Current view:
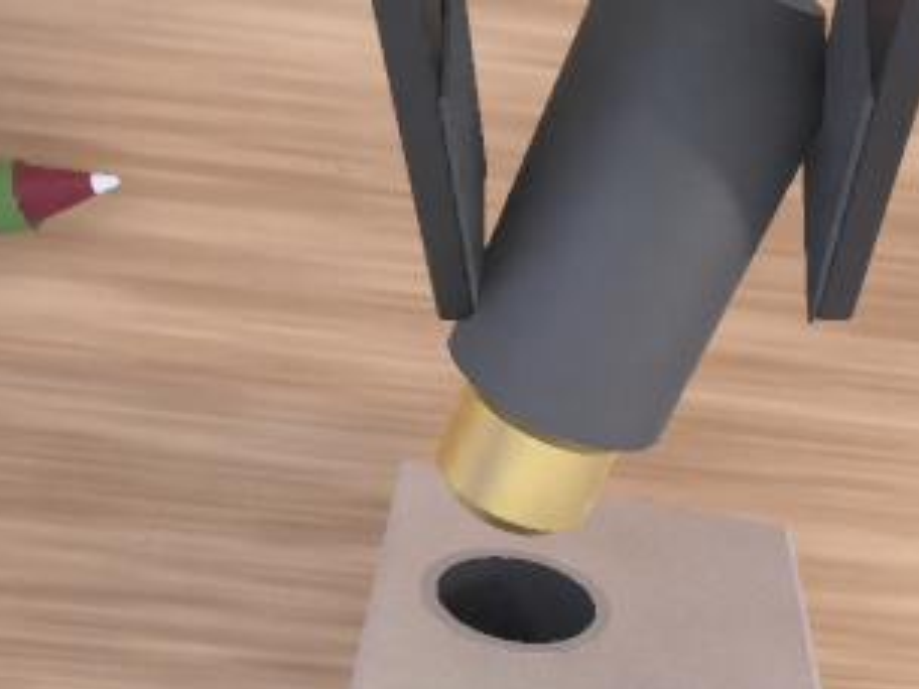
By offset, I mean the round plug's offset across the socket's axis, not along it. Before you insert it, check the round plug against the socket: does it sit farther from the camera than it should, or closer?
Farther

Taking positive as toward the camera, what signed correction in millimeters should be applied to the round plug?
+2 mm

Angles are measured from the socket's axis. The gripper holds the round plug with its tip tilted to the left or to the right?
The tip is tilted to the left.

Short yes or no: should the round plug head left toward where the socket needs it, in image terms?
No

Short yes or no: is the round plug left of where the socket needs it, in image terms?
Yes
